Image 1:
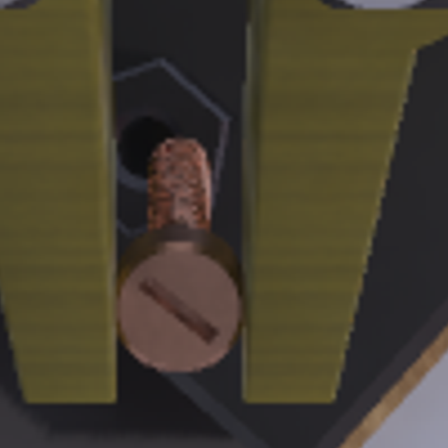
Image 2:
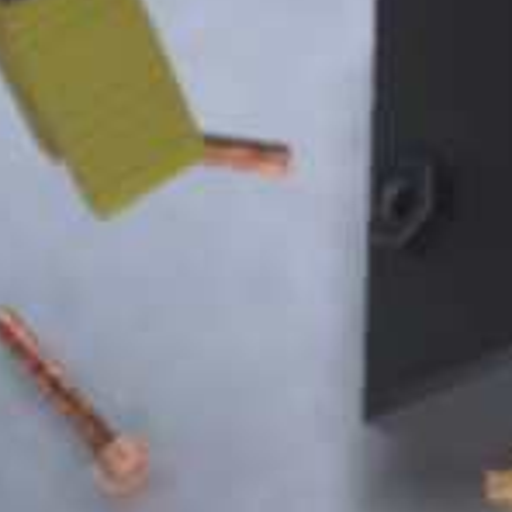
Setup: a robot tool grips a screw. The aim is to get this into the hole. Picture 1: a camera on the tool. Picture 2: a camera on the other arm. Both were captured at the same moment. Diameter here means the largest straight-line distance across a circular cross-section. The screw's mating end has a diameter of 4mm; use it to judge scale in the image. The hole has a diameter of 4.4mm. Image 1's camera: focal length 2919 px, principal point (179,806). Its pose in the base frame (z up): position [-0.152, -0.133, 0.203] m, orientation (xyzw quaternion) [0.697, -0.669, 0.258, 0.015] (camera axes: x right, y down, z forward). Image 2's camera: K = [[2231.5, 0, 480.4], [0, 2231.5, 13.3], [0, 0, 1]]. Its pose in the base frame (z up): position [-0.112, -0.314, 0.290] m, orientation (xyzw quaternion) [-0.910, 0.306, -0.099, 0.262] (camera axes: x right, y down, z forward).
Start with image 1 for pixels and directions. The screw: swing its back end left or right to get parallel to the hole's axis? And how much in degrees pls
left, 7°
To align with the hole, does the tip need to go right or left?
left
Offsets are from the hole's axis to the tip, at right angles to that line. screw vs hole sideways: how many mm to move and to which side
5.3 mm, left
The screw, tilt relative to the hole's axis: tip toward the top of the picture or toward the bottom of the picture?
up
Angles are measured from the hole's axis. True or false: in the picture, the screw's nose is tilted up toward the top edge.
True
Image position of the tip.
(179,165)
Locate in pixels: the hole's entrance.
(145,148)
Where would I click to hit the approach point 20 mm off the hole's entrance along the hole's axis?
(103,163)
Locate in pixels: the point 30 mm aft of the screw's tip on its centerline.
(179,305)
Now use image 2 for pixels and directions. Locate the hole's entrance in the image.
(397,200)
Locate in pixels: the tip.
(283,159)
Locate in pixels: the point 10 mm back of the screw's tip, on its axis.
(216,150)
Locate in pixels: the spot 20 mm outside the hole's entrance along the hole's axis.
(280,147)
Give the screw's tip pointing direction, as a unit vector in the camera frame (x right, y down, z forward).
[0.74, 0.15, 0.66]
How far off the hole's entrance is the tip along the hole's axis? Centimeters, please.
2.23 cm
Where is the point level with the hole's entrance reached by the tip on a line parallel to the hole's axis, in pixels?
(416,218)
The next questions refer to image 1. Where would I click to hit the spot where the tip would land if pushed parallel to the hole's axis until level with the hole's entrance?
(218,148)
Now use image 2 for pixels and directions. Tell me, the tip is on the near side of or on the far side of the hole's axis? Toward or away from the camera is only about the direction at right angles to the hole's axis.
near side
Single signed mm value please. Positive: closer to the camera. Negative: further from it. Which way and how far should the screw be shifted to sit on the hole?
-5.2
